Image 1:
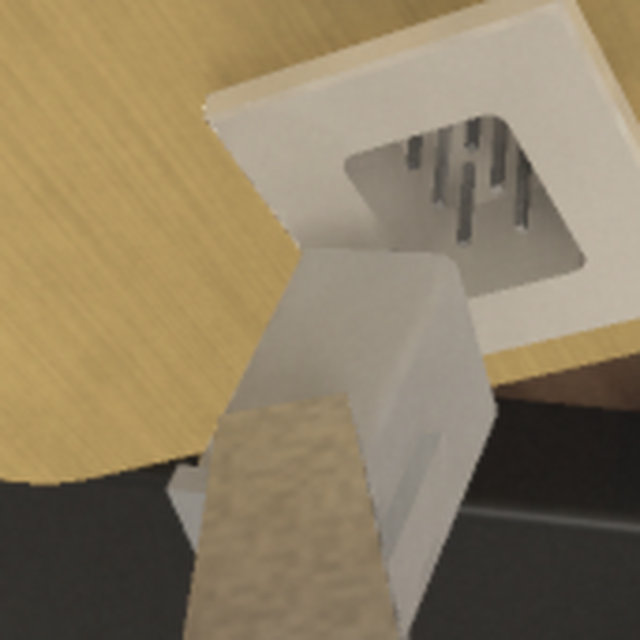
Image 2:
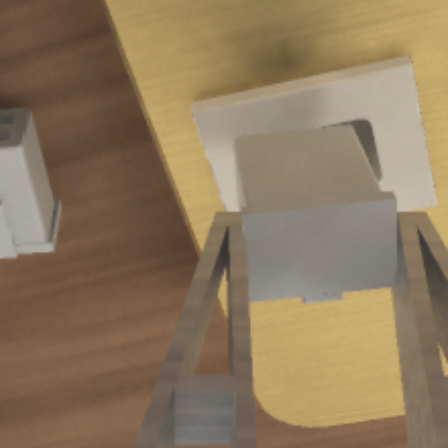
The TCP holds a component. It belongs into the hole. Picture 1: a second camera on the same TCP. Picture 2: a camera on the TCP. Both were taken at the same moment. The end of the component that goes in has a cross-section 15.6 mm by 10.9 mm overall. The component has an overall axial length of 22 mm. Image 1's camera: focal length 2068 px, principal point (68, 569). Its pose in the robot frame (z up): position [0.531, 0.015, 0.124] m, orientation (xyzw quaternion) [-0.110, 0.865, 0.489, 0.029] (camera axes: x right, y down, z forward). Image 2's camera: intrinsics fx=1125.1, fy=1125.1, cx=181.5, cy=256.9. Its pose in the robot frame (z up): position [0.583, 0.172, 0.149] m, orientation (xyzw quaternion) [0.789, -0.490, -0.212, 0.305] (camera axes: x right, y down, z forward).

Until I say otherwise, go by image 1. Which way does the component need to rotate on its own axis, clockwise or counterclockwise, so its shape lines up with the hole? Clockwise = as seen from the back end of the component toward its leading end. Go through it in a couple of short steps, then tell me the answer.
Across its leading end, its midline runs from (328, 327) to (479, 337)
Matched to the hole, that would run from (333, 337) to (474, 326)
So it's rolled about 11° clockwise
Answer: counterclockwise

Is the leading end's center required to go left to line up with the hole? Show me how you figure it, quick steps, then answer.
Leading end at (402, 332), hole at (466, 214)
Gap along the axis ≈ 6.8 mm
Pushed straight in, it lands at (409, 255)
Its miss has a component of 52.7 px left
Scale that way ≈ 14.83 px/mm
Offset = 52.7 / 14.83 = 3.6 mm
Answer: no

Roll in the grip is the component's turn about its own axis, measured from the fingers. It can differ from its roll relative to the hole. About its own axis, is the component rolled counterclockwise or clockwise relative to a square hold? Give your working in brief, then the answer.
Across its leading end, its midline runs from (328, 327) to (479, 337)
Square in the fingers, that would run from (327, 321) to (480, 343)
So it's rolled about 5° counterclockwise
Answer: counterclockwise

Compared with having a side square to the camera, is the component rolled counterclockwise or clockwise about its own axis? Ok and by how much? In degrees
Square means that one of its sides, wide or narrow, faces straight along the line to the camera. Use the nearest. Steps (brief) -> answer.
Across its leading end, its midline runs from (328, 327) to (479, 337)
Square to the camera, that would run from (328, 300) to (477, 364)
So it's rolled about 29° counterclockwise
Answer: counterclockwise, 29 degrees

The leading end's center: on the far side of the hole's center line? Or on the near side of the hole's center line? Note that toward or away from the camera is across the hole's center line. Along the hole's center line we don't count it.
far side

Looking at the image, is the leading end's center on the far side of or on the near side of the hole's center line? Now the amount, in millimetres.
far side, 4.4 mm

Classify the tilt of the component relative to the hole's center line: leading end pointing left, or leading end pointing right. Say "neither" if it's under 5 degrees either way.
right

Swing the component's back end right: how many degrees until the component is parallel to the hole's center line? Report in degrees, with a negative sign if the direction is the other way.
14

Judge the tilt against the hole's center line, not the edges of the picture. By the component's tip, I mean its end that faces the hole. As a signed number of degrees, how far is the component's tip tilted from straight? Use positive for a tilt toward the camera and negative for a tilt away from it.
-2°

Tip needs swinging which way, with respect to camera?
Toward the camera.
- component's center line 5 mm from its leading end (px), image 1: (378, 386)
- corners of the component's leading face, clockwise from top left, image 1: (300, 243), (455, 251), (500, 417), (355, 404)
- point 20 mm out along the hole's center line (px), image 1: (447, 457)
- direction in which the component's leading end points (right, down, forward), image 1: [0.40, -0.77, 0.49]
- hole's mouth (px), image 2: (318, 161)
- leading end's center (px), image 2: (294, 168)
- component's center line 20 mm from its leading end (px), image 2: (318, 242)
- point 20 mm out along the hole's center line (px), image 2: (326, 263)
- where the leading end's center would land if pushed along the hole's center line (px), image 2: (293, 136)

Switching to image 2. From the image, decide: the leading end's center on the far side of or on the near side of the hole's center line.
near side

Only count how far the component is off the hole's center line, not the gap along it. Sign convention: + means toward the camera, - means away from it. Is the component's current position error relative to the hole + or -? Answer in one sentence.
The error is +.
